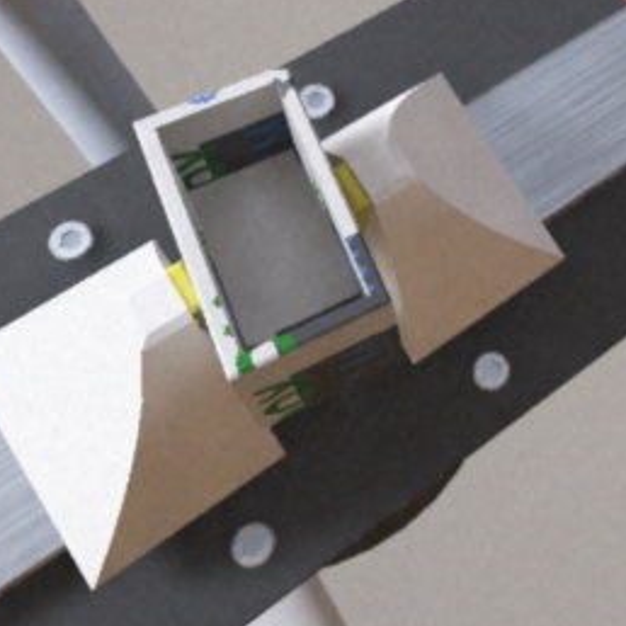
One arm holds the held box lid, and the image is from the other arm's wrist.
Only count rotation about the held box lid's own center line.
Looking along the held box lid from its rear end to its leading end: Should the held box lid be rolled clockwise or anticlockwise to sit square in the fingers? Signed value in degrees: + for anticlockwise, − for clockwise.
-9
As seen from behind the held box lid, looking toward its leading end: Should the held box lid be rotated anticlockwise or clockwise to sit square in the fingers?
clockwise
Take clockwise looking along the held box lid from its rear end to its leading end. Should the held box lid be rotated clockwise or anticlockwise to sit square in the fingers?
clockwise
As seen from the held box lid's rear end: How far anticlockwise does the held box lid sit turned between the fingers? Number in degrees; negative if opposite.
9
